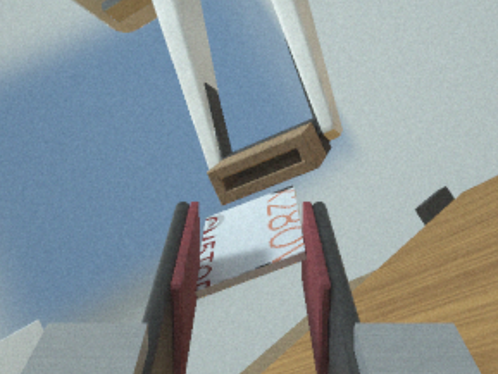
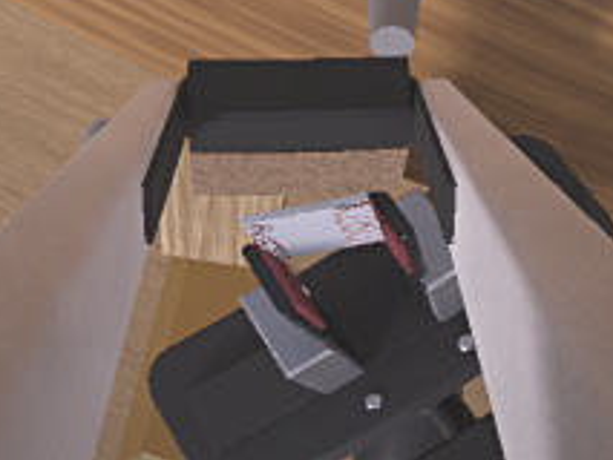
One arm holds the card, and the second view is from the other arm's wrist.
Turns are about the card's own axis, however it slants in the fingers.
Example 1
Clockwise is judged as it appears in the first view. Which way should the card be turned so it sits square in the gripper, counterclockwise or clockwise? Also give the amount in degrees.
22.1° clockwise
